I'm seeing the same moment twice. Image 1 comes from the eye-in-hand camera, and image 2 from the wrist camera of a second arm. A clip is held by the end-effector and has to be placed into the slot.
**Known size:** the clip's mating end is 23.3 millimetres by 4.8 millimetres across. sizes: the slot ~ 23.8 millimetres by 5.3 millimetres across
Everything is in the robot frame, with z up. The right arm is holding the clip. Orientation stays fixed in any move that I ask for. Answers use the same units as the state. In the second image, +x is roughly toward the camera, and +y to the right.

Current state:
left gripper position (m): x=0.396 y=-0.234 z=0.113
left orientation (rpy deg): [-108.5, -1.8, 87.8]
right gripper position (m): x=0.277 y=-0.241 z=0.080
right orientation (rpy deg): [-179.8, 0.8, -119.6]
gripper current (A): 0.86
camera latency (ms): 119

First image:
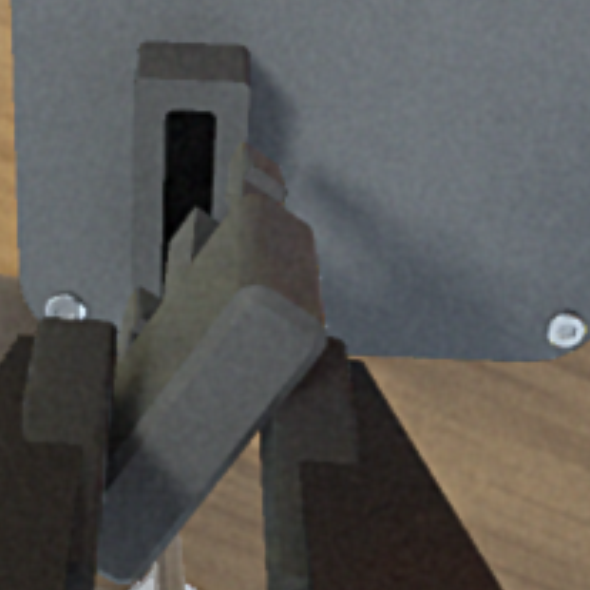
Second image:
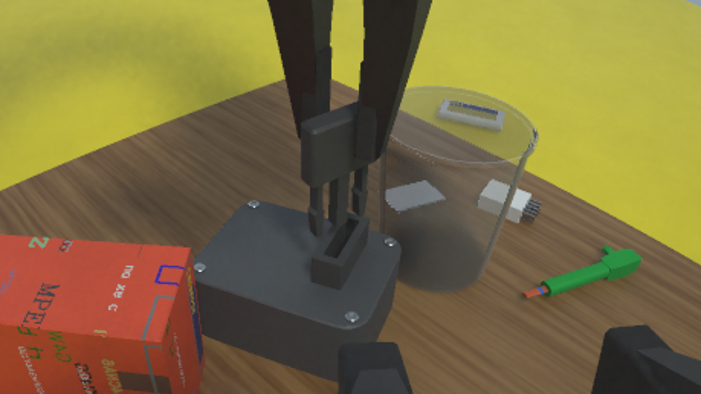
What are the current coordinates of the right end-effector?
x=0.277 y=-0.241 z=0.080
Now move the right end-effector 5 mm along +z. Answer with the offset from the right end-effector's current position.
x=0.000 y=0.000 z=0.005
